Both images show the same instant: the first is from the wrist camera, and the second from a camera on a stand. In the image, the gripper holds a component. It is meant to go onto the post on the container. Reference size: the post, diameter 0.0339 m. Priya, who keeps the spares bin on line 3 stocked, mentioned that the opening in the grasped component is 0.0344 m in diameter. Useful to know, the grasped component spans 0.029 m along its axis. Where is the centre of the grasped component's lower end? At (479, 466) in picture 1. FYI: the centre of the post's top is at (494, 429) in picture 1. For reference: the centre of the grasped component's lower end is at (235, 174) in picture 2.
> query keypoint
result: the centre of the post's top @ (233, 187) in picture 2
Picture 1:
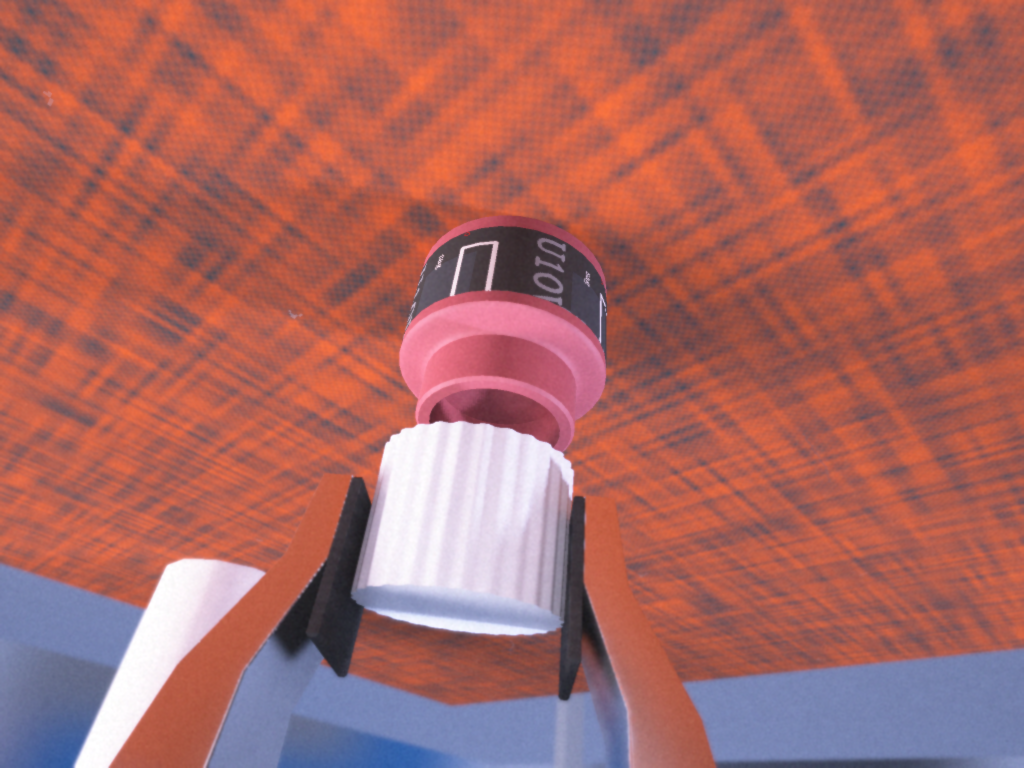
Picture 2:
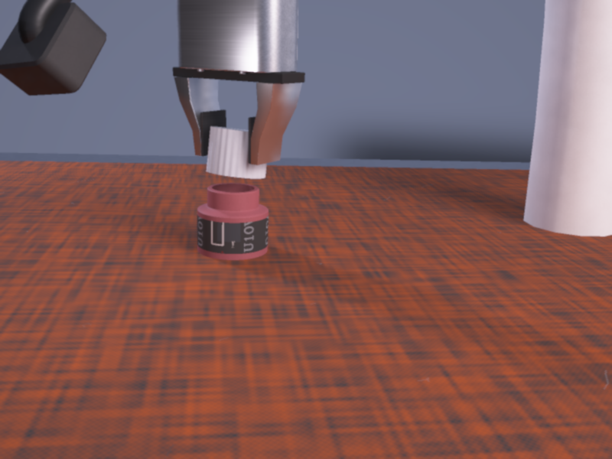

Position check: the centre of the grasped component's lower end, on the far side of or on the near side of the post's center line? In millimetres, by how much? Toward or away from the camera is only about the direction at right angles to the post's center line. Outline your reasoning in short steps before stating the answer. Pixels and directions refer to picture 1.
Picture 1: leading end at (479, 466), post at (494, 429)
Picture 2: leading end at (235, 174), post at (233, 187)
Let g be the gap along the axis, d the offset away from picture 1's camera, and s the offset to the right in picture 1
s ≈ -2.0 mm
In picture 1 it looks 7.9 mm out along the axis: 0.83 g + 0.56 d + 0.01 s = 7.9
In picture 2 it looks 1.6 mm across the axis (right is positive): 0.73 d - 0.68 s = 1.6
Solving: g = 9.3 mm, d = 0.3 mm
So: Far side, 0.3 mm

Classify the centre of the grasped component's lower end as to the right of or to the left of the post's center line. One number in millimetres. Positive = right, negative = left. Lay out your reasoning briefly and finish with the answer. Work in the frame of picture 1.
Leading end at (479, 466), post at (494, 429)
Gap along the axis ≈ 9.3 mm
Pushed straight on, it lands at (484, 428)
Its miss has a component of 9.5 px left
Scale that way ≈ 4.72 px/mm
Offset = 9.5 / 4.72 = 2.0 mm
So: -2.0

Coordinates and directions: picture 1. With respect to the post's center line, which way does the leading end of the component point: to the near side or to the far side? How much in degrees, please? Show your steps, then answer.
Leading end at (479, 466)
20 mm back along its center line: (464, 564)
If it were straight, that would be at (464, 560)
The difference has a component of 5.2 px to the far side
At about 2.09 px/mm, that's 5.2 / 2.09 = 2.5 mm
Its rear end leans asin(2.5 / 20) = 7° that way, so its leading end points to the near side
So: Near side, 7 deg

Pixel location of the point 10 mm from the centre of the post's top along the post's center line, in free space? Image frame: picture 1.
(488, 469)

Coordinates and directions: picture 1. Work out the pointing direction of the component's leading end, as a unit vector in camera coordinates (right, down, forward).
[0.11, -0.85, 0.52]

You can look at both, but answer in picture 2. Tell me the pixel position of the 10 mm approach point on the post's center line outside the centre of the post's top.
(233, 172)

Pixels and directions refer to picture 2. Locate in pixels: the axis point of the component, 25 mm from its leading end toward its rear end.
(239, 135)

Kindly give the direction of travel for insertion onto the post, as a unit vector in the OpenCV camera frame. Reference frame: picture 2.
[-0.04, 0.96, 0.26]

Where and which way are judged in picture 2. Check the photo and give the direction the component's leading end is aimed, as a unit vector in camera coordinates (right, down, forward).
[-0.12, 0.98, 0.17]

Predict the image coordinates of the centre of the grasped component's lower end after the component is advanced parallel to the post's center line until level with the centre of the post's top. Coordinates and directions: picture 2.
(235, 188)
